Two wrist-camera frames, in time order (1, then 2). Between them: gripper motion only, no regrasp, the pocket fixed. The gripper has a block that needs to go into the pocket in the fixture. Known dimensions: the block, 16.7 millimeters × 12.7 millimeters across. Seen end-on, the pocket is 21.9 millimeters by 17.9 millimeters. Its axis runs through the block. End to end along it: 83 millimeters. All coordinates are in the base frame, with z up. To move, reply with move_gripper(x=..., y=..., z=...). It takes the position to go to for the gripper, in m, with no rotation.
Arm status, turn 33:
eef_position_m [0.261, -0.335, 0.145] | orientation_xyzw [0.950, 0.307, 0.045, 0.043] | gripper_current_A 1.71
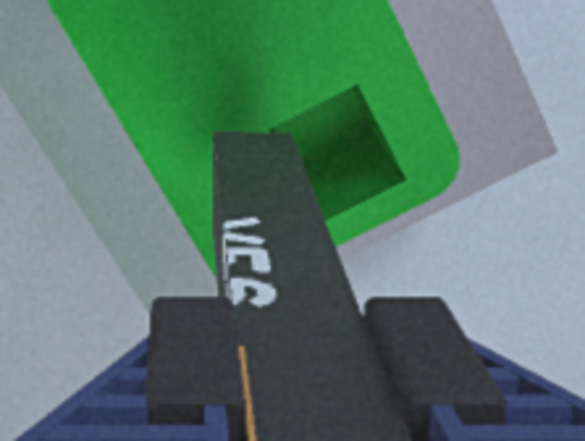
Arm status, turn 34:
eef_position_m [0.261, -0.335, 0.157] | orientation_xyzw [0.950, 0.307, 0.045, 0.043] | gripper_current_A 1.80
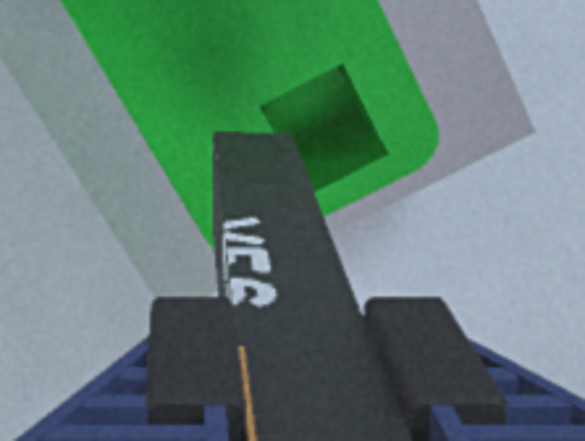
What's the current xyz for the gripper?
[0.261, -0.335, 0.157]
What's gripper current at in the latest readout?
1.80 A
